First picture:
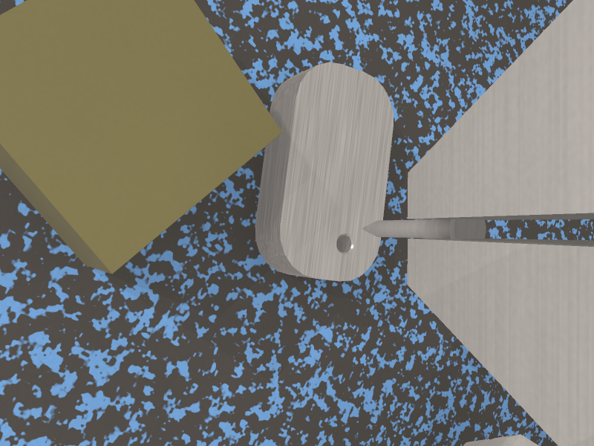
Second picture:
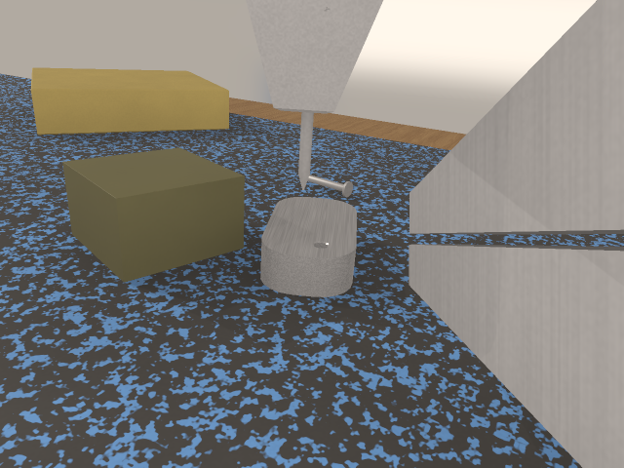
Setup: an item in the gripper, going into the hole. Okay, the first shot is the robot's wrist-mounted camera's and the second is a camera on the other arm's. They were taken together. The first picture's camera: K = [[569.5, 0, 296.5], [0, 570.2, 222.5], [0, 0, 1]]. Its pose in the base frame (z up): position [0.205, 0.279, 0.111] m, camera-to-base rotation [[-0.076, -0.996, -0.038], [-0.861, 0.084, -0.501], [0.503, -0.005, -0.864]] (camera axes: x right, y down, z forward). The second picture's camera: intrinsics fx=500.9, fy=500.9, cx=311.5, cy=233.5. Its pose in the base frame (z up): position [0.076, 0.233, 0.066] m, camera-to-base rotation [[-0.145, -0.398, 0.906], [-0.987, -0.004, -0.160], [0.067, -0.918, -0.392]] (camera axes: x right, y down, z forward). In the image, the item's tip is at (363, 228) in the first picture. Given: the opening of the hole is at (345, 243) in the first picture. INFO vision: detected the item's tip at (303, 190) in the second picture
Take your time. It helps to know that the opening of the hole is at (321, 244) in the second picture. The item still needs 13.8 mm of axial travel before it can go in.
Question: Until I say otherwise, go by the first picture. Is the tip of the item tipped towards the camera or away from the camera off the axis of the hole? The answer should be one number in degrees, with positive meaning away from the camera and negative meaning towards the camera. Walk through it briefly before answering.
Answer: If it were straight, the item would be seen about 37° from end-on
It's seen about 37° from end-on
Its back end leans 37 - 37 = 0°
So: 0
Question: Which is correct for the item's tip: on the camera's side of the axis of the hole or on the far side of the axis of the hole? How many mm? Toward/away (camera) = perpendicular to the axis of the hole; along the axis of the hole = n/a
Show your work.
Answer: The first picture: tip at (363, 228), hole at (345, 243)
The second picture: tip at (303, 190), hole at (321, 244)
Let g be the gap along the axis, d the offset away from the first picture's camera, and s the offset downward in the first picture
s ≈ -3.1 mm
In the first picture it looks 3.4 mm out along the axis: 0.57 g + 0.82 d + 0.02 s = 3.4
In the second picture it looks 13.7 mm out along the axis: 0.91 g + 0.03 d - 0.41 s = 13.7
Solving: g = 13.8 mm, d = -5.4 mm
So: Camera's side, 5.4 mm
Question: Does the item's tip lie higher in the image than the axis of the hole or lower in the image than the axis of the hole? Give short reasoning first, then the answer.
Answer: Tip at (363, 228), hole at (345, 243)
Gap along the axis ≈ 13.8 mm
Pushed straight in, it lands at (323, 228)
Its miss has a component of 14.9 px up in the image
Scale that way ≈ 4.74 px/mm
Offset = 14.9 / 4.74 = 3.1 mm
So: Higher
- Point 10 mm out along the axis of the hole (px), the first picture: (374, 245)
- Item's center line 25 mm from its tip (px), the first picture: (463, 229)
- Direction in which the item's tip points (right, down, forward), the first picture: [-0.50, 0.01, 0.87]
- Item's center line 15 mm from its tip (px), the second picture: (306, 132)
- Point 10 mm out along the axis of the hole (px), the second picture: (323, 209)
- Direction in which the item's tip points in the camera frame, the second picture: [-0.06, 0.92, 0.39]
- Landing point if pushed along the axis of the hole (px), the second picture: (300, 238)
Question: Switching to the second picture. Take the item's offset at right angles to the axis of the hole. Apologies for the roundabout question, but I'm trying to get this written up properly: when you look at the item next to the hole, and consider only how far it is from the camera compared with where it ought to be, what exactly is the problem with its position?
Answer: It's too far from the camera
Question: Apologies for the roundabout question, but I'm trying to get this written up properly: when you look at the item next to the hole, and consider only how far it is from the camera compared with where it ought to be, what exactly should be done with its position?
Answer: Move it closer to the camera
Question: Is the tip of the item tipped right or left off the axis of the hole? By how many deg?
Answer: 0 degrees
